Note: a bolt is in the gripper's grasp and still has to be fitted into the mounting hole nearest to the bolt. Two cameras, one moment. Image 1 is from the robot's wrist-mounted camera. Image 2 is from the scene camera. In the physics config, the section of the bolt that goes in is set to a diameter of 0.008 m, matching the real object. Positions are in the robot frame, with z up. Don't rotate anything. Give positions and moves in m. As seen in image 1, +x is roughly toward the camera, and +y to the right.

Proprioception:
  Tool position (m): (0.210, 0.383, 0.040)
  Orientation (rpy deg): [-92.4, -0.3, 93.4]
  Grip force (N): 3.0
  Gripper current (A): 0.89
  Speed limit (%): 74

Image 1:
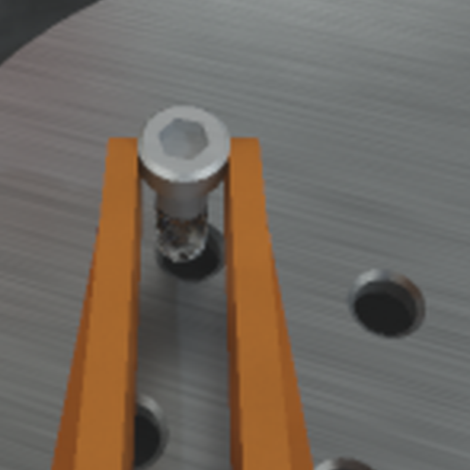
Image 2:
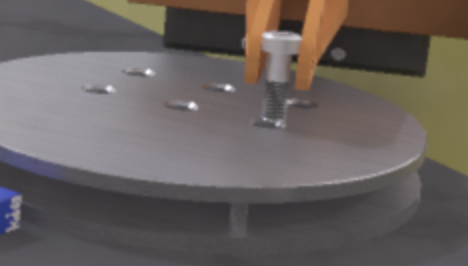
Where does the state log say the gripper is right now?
(0.210, 0.383, 0.040)

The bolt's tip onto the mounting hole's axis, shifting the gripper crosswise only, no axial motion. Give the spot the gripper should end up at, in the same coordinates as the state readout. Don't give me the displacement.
(0.211, 0.385, 0.040)
